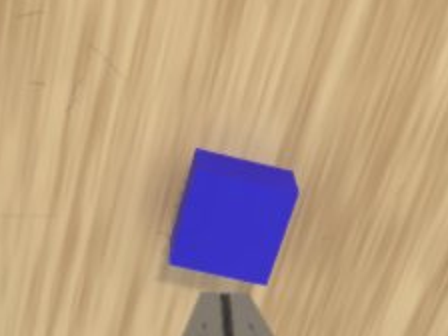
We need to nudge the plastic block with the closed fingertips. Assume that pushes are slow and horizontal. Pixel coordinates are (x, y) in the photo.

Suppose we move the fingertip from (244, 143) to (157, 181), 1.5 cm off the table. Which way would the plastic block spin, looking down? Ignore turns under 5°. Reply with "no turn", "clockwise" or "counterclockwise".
counterclockwise
